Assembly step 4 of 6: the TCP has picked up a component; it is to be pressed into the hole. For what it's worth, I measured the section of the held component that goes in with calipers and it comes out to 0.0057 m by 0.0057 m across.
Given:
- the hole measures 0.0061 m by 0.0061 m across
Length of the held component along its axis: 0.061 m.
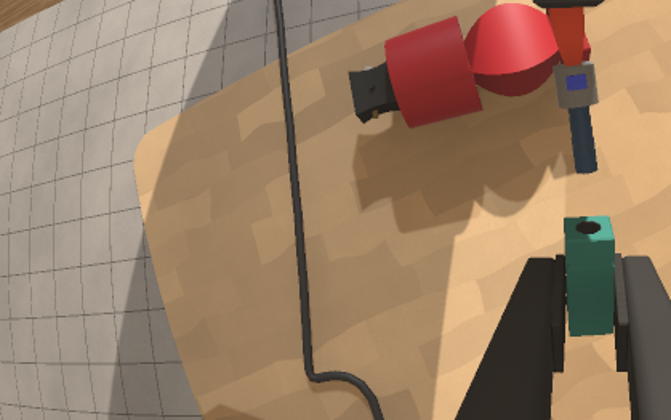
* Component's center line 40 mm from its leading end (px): x=566, y=17

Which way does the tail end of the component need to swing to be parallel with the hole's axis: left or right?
Right

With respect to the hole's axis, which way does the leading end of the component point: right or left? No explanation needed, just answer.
Right

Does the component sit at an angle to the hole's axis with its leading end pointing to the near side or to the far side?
Near side

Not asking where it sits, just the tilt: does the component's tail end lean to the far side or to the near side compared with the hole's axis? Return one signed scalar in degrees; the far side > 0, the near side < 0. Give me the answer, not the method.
8
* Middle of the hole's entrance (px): x=588, y=227
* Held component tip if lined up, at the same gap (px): x=587, y=188
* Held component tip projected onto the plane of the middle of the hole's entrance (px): x=587, y=207

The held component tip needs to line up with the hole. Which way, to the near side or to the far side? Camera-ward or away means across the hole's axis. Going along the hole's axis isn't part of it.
Near side

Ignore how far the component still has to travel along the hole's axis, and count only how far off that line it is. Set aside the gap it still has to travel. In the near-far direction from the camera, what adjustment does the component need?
Move it nearer the camera.
